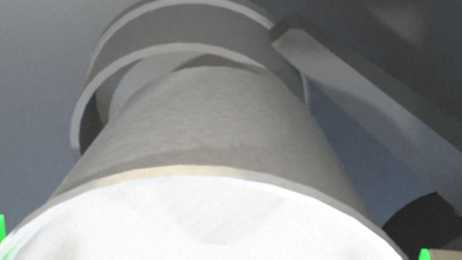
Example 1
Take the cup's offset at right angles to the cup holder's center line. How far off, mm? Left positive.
-5.6 mm
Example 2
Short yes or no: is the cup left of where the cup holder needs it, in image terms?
No
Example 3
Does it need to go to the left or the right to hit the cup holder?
left
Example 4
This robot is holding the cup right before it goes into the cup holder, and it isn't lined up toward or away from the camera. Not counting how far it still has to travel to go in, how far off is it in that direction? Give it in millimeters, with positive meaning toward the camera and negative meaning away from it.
+2.6 mm
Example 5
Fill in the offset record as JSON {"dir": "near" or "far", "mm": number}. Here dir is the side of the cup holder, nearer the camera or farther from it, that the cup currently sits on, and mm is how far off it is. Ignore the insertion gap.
{"dir": "near", "mm": 2.6}
